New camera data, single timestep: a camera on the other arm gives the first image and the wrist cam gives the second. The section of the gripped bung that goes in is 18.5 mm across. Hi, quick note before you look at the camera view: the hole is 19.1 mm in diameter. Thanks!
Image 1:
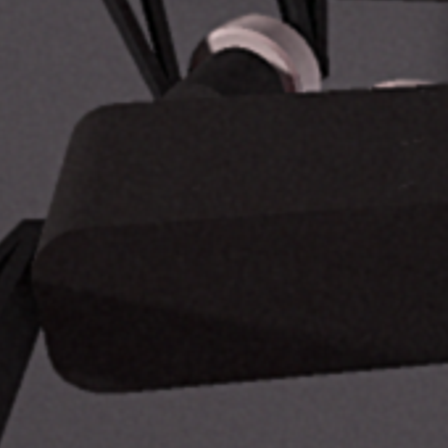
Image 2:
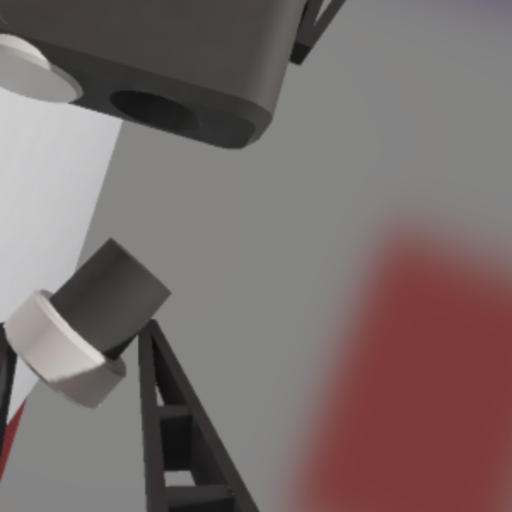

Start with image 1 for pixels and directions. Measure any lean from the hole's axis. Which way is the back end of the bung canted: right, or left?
It's canted right.
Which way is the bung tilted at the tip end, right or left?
Left
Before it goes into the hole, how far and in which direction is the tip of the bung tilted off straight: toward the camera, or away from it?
3° toward the camera
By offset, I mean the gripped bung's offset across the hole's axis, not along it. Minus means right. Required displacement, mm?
-4.4 mm
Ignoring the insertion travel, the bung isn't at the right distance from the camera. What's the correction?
Bring it closer to the camera.
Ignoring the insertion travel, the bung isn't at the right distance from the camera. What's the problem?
It's too far from the camera.
